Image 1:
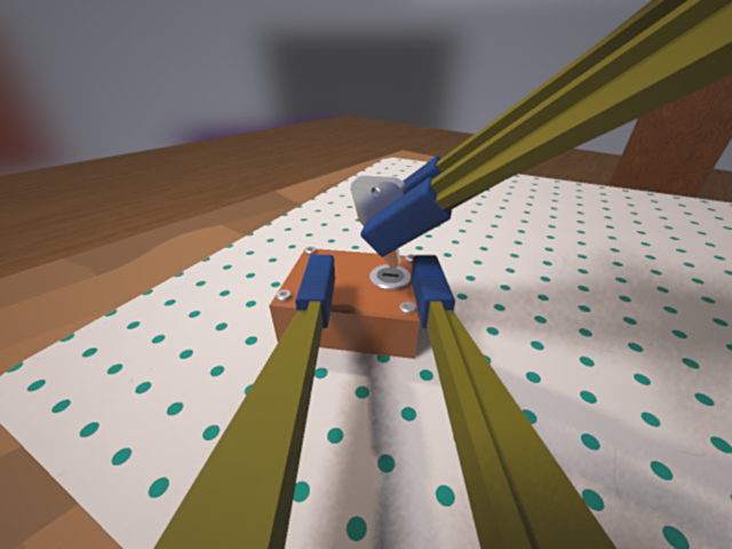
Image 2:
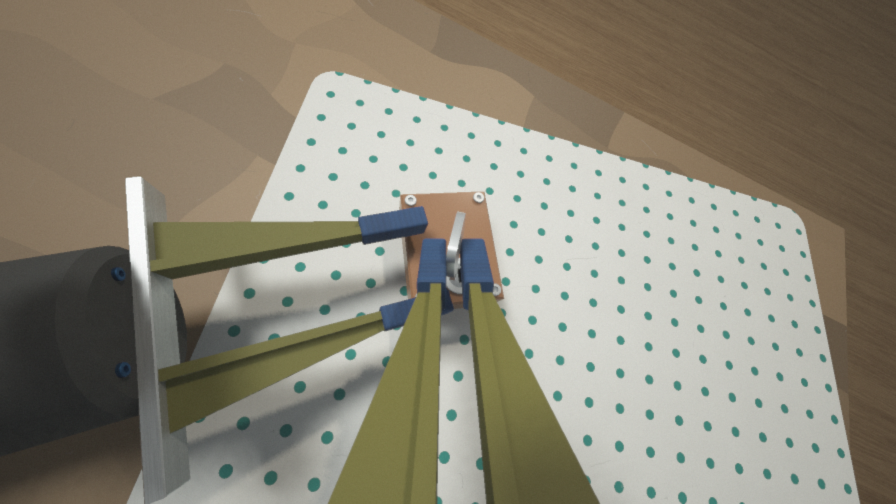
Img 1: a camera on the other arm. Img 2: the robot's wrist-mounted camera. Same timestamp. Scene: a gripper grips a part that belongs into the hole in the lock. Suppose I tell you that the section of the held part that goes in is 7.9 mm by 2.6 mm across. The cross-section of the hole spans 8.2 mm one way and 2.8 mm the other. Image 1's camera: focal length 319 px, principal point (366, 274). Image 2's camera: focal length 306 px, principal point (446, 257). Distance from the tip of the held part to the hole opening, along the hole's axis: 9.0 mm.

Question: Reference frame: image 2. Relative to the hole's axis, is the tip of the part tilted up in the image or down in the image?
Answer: down
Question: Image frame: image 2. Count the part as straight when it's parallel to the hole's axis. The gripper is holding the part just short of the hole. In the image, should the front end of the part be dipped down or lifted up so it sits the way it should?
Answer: up
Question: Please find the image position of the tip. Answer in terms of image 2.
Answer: (454, 275)
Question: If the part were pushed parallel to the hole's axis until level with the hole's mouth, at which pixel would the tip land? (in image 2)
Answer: (450, 279)
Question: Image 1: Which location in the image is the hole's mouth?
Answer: (390, 275)
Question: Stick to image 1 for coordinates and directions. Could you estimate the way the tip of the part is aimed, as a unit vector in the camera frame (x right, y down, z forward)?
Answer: [0.20, 0.73, 0.65]
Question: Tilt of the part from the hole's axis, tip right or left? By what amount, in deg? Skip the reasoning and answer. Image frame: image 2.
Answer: 10.1° right
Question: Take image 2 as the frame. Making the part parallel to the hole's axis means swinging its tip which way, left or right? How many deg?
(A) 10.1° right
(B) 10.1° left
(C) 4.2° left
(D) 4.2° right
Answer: B
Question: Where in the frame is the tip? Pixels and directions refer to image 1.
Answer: (393, 266)
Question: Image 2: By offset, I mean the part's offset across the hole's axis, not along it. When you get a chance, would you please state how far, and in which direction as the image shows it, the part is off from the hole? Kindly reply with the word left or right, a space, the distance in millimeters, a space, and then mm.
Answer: left 5.5 mm
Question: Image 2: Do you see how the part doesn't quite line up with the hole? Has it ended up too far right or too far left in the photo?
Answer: It's ended up too far left.
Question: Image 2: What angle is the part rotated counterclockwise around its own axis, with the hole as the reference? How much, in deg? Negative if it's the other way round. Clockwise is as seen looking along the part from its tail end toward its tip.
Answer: -21.0
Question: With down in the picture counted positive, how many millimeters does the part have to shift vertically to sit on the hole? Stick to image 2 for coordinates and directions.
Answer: -2.3 mm
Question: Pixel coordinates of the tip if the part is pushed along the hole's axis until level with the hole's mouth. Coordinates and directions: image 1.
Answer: (392, 282)
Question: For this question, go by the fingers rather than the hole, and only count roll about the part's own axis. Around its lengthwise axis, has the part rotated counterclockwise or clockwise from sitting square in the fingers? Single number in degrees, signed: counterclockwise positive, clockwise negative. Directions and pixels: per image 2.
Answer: -12.3
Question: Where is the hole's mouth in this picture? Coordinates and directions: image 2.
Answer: (460, 275)
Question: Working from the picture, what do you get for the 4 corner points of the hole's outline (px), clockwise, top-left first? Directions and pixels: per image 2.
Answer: (456, 268), (461, 268), (463, 282), (459, 282)
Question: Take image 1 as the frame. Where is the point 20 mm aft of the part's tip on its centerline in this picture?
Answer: (386, 232)
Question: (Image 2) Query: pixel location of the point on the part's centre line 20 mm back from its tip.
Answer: (454, 259)
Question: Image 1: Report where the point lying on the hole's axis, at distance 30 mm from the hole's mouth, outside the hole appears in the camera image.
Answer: (393, 220)
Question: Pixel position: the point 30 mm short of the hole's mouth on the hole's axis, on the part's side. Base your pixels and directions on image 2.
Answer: (474, 260)
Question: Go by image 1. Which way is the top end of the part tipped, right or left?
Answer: It's tipped left.
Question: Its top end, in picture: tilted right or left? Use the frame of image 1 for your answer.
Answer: left
